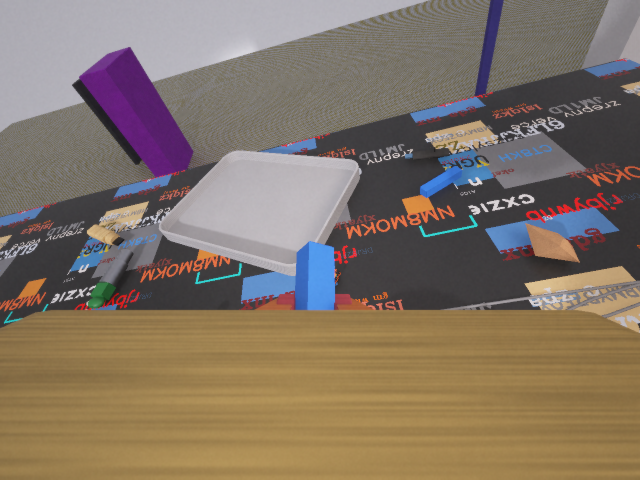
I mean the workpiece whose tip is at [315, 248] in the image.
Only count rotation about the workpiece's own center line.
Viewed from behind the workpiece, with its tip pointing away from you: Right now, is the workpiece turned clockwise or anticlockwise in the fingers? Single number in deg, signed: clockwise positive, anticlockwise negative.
28
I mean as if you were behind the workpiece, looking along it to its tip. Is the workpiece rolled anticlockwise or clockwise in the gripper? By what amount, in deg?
clockwise, 28 degrees
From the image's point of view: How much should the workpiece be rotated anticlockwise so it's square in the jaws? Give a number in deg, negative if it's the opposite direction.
28
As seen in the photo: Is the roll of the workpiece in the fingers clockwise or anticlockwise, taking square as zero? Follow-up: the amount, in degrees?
clockwise, 28 degrees
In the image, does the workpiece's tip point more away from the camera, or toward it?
away
